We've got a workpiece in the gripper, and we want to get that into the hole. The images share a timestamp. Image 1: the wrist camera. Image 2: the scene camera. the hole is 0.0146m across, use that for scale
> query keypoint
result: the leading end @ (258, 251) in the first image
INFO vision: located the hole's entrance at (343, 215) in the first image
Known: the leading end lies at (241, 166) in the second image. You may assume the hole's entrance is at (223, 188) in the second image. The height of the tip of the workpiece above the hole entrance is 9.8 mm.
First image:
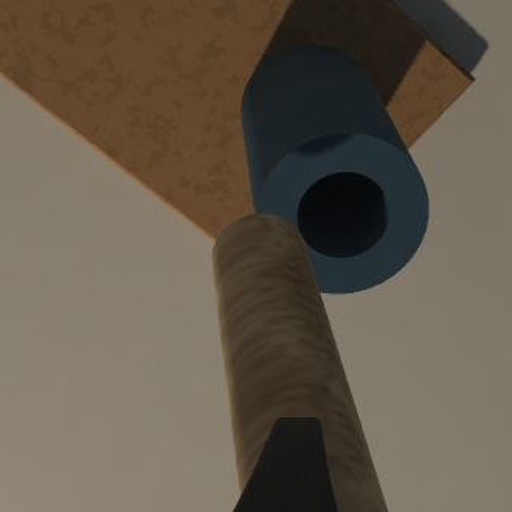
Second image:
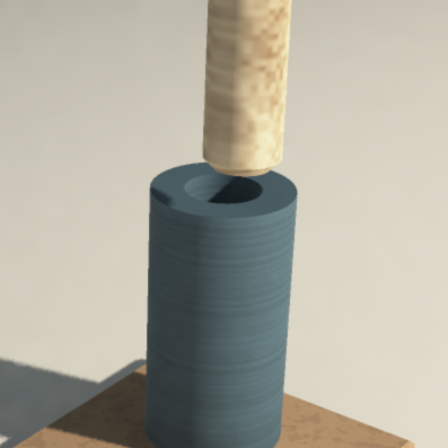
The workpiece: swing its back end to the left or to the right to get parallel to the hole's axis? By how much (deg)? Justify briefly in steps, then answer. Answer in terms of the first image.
Leading end at (258, 251)
30 mm back along its center line: (281, 361)
If it were straight, that would be at (272, 361)
The difference has a component of 8.5 px to the right
At about 8.42 px/mm, that's 8.5 / 8.42 = 1.0 mm
Its back end leans asin(1.0 / 30) = 2° that way, so its leading end points to the left
Answer: left, 2°

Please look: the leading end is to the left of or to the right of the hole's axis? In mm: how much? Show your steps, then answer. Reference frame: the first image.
Leading end at (258, 251), hole at (343, 215)
Gap along the axis ≈ 9.8 mm
Pushed straight in, it lands at (254, 223)
Its miss has a component of 88.7 px to the left
Scale that way ≈ 6.49 px/mm
Offset = 88.7 / 6.49 = 13.7 mm
Answer: left, 13.7 mm

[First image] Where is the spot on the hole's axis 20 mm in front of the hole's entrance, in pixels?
(362, 274)

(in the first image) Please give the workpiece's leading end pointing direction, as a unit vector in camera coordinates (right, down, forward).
[-0.18, -0.31, 0.94]

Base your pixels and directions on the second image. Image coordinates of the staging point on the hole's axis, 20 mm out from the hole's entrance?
(228, 84)

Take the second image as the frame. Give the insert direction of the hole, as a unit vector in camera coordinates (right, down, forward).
[-0.01, 0.90, 0.43]

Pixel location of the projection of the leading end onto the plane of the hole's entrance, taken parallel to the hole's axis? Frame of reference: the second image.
(238, 218)

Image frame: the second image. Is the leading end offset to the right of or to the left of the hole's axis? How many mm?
right, 3.0 mm

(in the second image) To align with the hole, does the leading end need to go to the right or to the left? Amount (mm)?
left, 3.0 mm
